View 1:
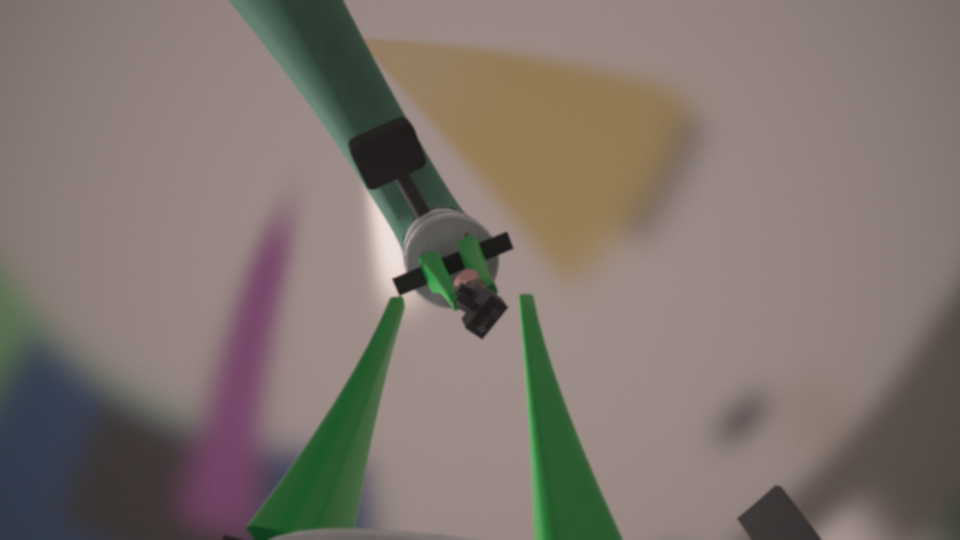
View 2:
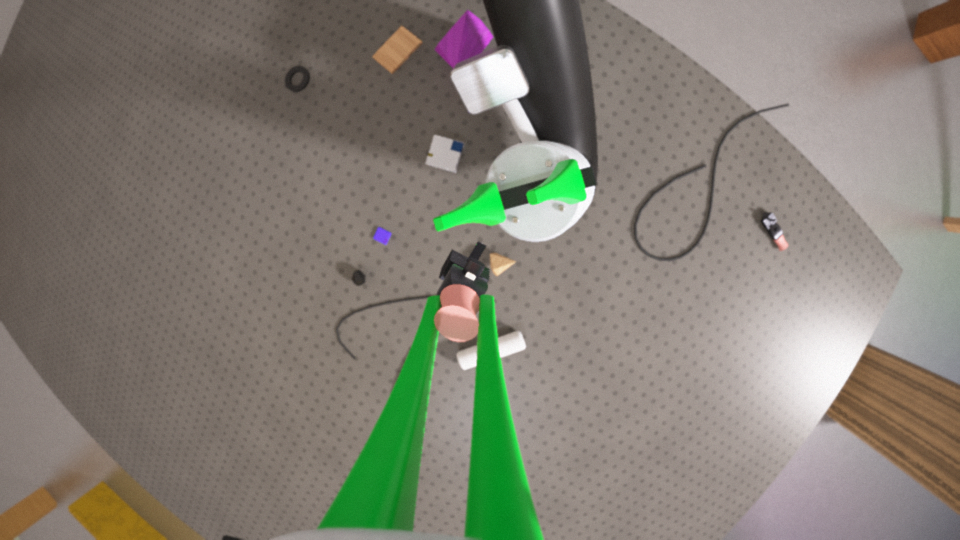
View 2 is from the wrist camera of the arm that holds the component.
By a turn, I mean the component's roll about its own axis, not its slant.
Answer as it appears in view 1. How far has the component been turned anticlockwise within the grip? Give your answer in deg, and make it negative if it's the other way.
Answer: 31
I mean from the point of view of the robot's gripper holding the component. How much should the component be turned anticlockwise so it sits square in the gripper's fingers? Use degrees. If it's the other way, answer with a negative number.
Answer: 31
